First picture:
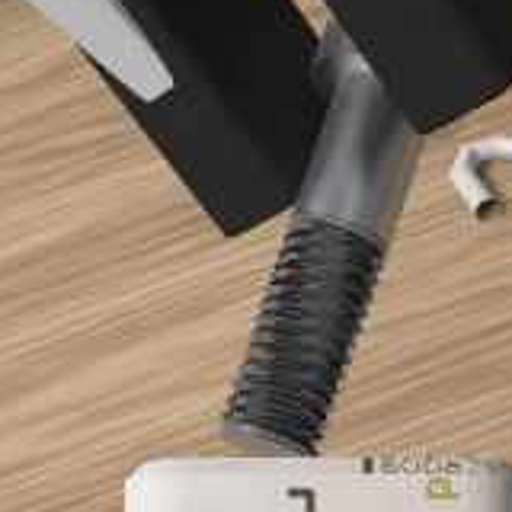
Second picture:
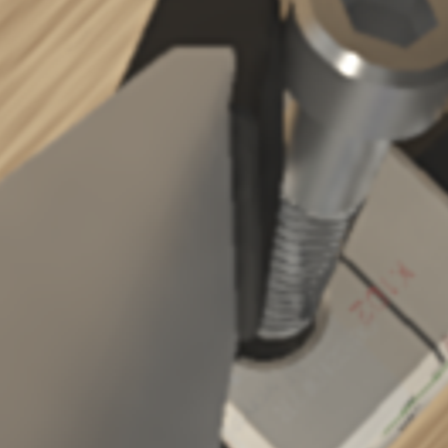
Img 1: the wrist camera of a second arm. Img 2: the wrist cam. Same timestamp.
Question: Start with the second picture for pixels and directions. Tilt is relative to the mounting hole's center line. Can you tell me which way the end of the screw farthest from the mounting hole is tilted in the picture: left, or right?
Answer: Right
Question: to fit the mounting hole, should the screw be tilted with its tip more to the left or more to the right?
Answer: right
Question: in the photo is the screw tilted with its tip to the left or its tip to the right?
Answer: left
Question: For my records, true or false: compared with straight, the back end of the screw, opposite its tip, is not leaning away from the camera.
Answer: False
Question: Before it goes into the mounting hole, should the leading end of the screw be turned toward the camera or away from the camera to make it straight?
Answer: away
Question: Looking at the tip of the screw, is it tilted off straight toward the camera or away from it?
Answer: Toward
